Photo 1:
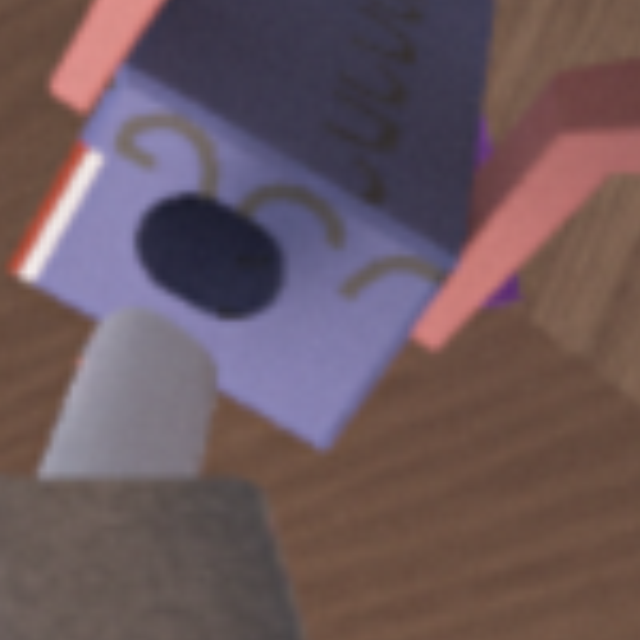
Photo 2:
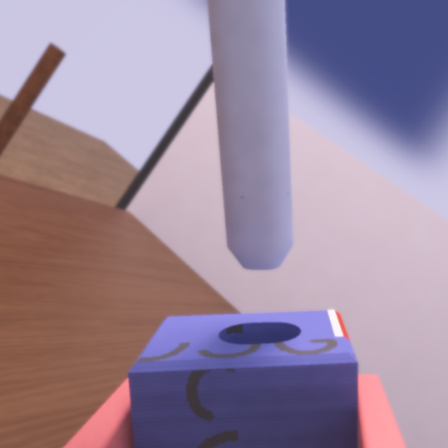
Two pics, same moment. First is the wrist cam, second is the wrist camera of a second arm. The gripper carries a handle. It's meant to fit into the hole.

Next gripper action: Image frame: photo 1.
Swing the handle's tail end 2° left and 9° farther from the camera, pivoting on its leading end. Roll it 8° counterclockwise, as seen from its tail end. Move the handle 1.3 mm right and 4.7 mm closer to the camera. Then push it straight in.
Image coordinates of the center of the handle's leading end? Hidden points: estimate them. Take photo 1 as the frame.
[158, 348]
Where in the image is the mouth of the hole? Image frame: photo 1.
[210, 257]
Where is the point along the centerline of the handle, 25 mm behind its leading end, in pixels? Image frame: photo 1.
[126, 460]
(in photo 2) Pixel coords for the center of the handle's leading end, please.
[261, 264]
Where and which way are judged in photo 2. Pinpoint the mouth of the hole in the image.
[260, 332]
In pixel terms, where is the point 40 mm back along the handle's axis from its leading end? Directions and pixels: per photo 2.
[248, 34]
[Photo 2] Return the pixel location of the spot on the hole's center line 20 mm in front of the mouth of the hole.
[255, 223]
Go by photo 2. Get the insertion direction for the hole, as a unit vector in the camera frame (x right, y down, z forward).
[0.02, 0.99, 0.17]
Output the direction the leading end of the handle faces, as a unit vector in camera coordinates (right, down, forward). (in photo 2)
[0.02, 0.95, 0.32]
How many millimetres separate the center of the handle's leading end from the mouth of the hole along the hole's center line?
11.5 mm
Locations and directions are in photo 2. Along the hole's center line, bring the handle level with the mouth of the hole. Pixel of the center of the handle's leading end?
[263, 323]
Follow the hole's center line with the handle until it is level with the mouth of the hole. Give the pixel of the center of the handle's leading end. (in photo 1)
[181, 292]
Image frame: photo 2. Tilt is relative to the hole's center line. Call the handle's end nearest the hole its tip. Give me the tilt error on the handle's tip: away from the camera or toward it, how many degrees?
Away from the camera, 9°
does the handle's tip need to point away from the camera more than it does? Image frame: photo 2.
no
